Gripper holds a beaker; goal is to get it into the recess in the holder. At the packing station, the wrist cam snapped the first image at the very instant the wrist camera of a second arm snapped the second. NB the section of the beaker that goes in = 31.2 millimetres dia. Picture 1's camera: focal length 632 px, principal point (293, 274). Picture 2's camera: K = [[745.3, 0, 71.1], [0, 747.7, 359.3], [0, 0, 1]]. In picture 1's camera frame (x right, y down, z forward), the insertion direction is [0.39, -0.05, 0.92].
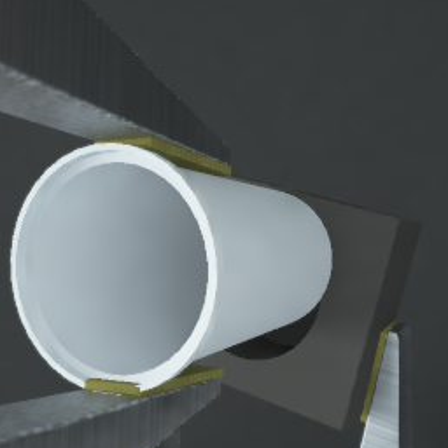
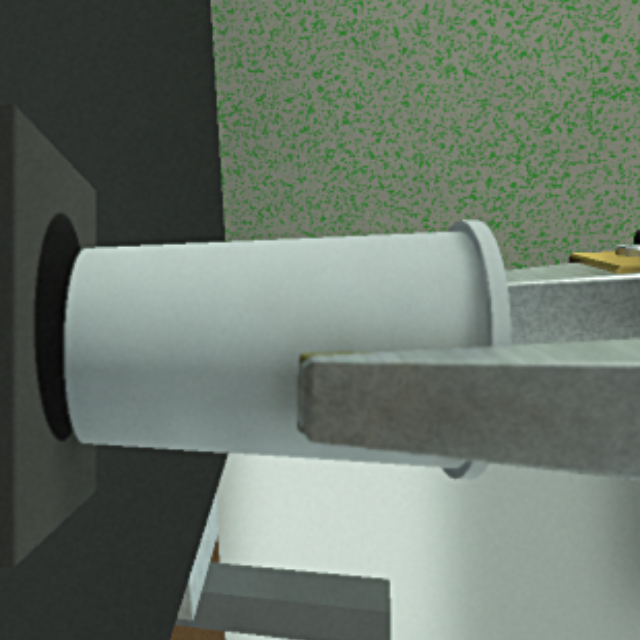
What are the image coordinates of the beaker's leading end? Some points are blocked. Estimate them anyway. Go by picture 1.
(267, 258)
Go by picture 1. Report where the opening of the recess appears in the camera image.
(252, 287)
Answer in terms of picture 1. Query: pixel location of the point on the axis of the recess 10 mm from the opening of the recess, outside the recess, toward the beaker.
(232, 290)
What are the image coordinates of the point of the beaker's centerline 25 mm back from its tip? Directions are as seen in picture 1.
(212, 262)
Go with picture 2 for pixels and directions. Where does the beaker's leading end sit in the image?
(87, 346)
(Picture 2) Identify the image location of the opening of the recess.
(65, 327)
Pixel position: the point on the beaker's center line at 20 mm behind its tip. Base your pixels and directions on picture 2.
(213, 347)
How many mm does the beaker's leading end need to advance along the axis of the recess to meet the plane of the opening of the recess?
1.8 mm
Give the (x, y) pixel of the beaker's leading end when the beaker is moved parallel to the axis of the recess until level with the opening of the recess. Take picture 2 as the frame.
(76, 346)
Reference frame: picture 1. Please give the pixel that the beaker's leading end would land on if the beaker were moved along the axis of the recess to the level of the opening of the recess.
(270, 258)
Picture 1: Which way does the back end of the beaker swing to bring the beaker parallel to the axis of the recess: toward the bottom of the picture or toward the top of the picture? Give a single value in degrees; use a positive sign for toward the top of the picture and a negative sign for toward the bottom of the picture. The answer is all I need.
0
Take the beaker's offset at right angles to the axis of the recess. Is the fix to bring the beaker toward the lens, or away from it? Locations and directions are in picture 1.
Away from the lens, 5.4 mm.
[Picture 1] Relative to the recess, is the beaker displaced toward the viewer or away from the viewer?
Toward the viewer
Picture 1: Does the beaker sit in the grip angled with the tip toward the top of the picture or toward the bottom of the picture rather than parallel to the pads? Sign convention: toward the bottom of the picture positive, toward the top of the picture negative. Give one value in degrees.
-5
